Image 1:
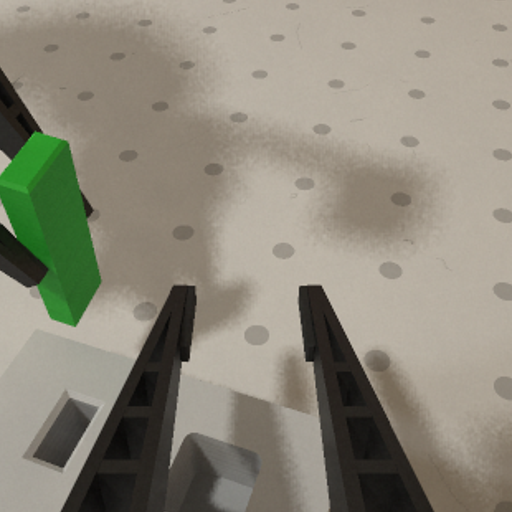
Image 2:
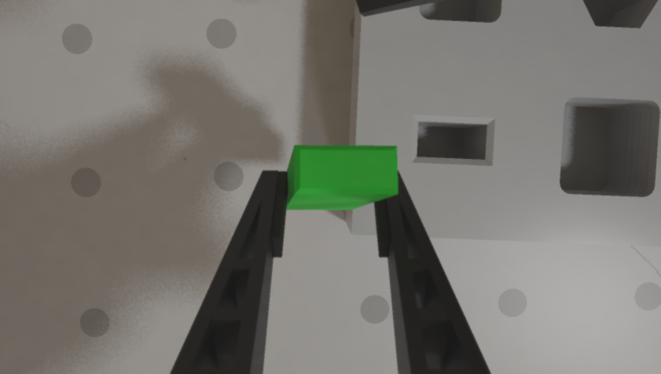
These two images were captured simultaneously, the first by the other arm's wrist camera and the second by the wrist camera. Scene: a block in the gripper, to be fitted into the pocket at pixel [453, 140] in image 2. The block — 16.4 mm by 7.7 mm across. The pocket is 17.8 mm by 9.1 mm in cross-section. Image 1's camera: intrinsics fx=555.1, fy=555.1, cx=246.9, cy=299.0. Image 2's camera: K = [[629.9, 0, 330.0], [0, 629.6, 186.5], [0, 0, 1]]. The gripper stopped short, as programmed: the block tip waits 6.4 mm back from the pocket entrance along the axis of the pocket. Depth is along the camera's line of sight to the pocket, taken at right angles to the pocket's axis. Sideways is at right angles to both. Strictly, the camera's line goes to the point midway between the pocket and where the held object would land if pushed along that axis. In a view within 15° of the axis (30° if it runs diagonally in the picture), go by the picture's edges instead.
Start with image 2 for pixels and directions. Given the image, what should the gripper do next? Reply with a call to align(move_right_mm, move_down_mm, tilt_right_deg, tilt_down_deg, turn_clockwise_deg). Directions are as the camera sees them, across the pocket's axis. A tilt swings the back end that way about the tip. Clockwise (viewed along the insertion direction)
align(34.4, -13.2, -4, 8, 3)
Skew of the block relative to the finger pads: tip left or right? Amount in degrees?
6° left
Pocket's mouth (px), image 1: [65, 428]
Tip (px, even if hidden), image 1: [77, 301]
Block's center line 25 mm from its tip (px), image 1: [60, 249]
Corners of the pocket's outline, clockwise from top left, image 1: [68, 394], [97, 404], [61, 466], [30, 454]
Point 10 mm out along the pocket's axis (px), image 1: [53, 410]
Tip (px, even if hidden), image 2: [318, 194]
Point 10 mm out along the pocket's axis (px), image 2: [462, 139]
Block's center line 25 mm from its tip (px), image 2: [328, 185]
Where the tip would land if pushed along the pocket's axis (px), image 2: [318, 192]
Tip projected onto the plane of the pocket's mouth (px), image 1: [82, 314]
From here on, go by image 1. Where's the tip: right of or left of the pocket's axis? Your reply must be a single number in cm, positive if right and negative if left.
+1.7
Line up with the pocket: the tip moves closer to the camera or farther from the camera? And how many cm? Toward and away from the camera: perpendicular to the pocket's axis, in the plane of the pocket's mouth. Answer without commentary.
3.2 cm closer
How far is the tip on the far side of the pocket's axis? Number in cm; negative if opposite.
+3.2
